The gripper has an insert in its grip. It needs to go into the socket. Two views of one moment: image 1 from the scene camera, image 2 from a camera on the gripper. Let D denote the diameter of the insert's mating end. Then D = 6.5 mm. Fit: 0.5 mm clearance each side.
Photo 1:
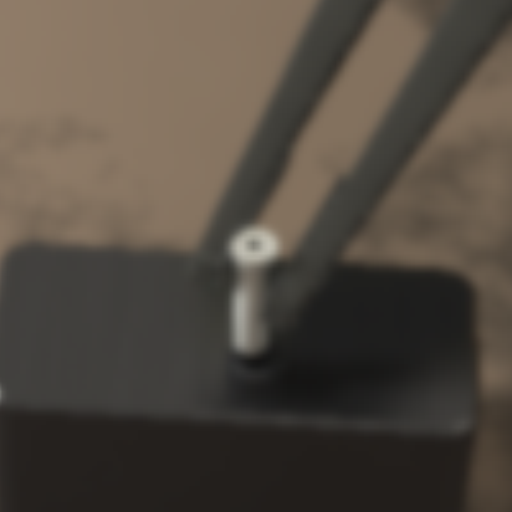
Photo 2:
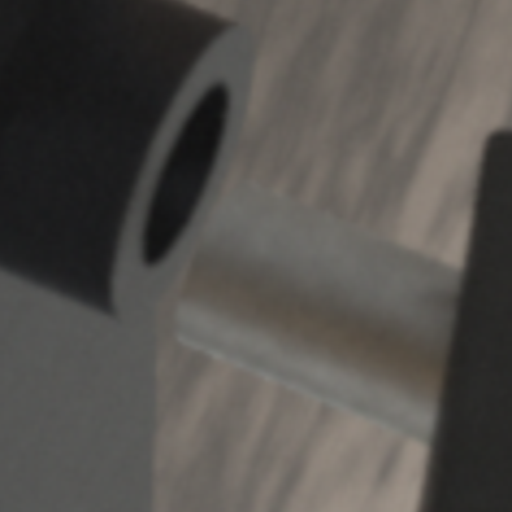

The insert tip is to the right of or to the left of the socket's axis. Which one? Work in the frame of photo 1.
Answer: left
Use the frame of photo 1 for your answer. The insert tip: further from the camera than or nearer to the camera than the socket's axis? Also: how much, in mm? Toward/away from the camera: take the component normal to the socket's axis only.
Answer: further, 2.3 mm
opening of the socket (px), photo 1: (254, 357)
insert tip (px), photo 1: (250, 341)
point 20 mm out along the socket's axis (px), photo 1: (258, 287)
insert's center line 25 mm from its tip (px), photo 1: (254, 252)
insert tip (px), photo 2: (214, 260)
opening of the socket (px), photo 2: (185, 174)
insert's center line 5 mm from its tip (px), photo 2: (334, 311)
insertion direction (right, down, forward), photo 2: [-0.92, -0.38, 0.08]
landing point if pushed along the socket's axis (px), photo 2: (157, 237)
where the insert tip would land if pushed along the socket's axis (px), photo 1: (249, 349)
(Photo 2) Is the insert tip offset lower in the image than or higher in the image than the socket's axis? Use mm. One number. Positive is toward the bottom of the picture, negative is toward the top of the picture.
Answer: +2.6
